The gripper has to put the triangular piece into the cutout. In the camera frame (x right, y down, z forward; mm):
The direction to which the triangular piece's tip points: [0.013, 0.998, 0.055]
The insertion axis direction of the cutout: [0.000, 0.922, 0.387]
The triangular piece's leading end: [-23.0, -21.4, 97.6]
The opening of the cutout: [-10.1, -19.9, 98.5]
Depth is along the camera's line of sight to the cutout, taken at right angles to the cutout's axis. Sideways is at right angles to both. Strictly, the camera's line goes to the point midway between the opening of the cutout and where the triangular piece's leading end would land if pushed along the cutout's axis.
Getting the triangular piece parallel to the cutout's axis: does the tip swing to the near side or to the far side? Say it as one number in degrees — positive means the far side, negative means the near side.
+19
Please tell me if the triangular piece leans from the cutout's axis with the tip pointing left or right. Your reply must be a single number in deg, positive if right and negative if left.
-2
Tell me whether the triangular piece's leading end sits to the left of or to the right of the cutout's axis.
Left
